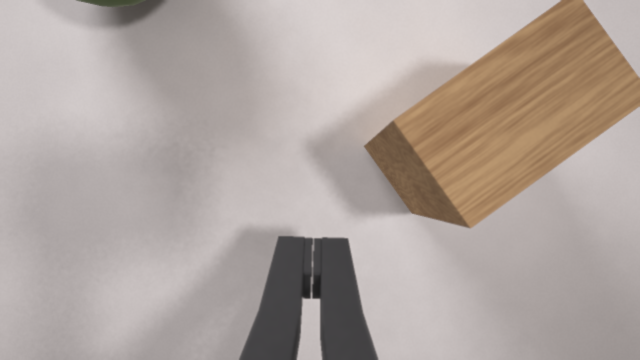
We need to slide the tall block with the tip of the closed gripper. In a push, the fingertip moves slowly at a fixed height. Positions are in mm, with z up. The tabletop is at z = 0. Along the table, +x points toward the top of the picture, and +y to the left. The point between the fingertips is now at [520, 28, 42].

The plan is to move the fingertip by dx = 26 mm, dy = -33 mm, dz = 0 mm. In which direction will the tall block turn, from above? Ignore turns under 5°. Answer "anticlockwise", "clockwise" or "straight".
straight

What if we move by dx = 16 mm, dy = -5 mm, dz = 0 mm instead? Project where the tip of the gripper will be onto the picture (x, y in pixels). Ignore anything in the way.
[331, 194]

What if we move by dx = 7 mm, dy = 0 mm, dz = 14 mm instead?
[312, 231]
